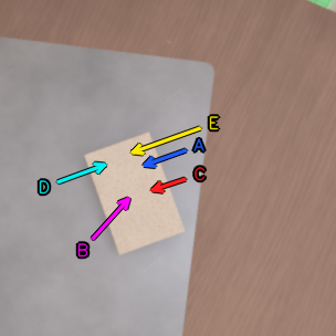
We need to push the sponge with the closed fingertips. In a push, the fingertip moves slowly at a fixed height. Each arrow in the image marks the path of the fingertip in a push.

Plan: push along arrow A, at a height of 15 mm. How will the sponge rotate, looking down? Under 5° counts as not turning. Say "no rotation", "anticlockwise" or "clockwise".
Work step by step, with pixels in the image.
The push goes from [185, 150] to [144, 165].
In the image, it goes mostly left.
The center of mass is at [135, 194].
The push's line passes above the center of mass.
Pushing left, above the center of mass, turns it counterclockwise.
Answer: anticlockwise
